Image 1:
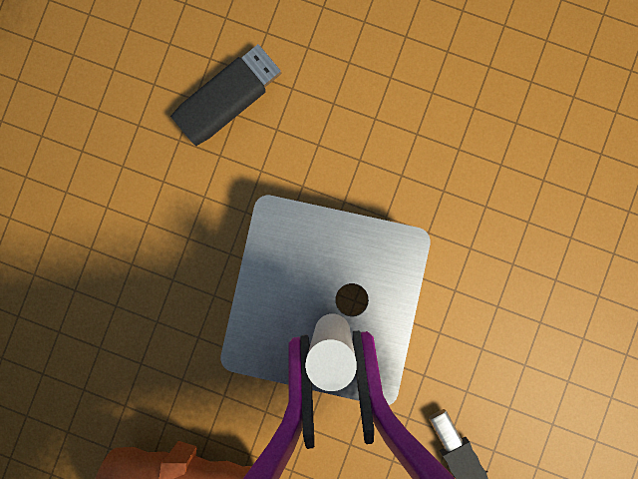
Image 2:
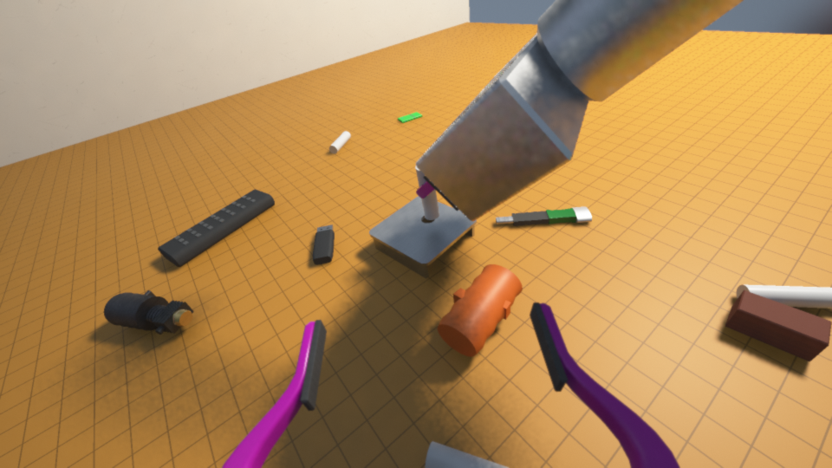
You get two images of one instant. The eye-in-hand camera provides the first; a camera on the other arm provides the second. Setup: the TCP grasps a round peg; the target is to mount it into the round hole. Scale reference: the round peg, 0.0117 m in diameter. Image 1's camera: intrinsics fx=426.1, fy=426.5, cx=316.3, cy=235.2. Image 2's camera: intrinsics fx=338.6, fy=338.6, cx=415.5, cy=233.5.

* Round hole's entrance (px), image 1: (351, 300)
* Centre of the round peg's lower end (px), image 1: (332, 331)
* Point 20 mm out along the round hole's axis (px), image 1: (356, 307)
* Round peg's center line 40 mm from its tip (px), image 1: (331, 361)
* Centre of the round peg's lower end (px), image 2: (432, 215)
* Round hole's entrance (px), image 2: (428, 218)
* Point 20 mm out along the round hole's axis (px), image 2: (425, 198)
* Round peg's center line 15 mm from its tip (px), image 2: (429, 199)
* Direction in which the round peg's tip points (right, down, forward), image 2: [0.16, 0.75, 0.64]
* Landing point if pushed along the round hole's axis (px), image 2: (433, 226)
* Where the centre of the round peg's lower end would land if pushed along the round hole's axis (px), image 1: (331, 325)
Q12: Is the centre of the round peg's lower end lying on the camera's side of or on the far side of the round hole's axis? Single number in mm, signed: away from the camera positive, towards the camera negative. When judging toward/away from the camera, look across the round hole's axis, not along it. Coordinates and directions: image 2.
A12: -11.0
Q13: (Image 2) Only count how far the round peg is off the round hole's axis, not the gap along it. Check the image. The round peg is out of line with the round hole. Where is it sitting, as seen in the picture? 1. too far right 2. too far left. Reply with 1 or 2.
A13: 1
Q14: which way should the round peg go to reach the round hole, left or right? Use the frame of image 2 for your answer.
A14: left
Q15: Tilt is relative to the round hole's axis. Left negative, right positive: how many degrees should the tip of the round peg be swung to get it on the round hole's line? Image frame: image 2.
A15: -2°
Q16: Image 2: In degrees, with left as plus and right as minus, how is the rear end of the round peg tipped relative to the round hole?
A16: +2°
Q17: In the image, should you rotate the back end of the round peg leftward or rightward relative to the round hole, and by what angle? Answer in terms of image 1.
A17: Rightward, 2°
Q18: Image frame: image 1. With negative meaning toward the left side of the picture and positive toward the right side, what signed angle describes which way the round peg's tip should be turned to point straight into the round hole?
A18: -2°
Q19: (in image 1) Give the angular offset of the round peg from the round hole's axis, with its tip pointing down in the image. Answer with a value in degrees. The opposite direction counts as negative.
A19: 1
